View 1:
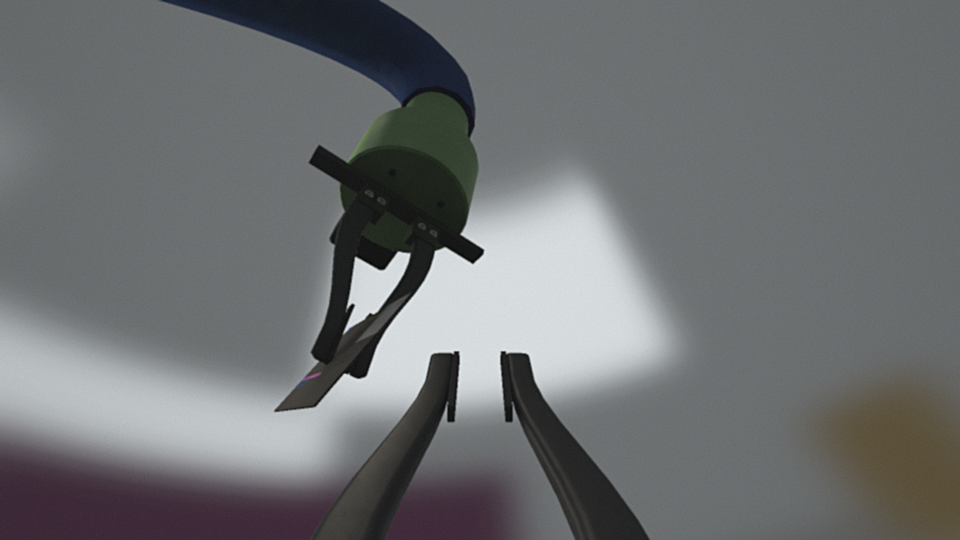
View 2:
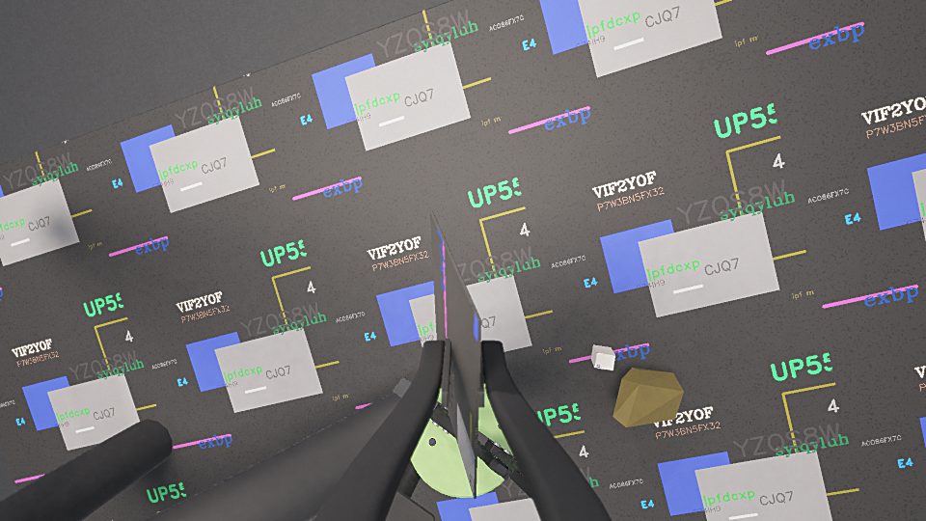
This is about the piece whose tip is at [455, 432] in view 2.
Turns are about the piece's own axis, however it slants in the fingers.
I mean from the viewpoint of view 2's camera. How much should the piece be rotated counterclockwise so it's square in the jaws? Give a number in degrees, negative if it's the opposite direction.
-16

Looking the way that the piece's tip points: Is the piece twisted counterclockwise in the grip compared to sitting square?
Yes

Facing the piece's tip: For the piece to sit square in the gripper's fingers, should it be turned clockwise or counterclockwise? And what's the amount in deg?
Counterclockwise, 16 degrees
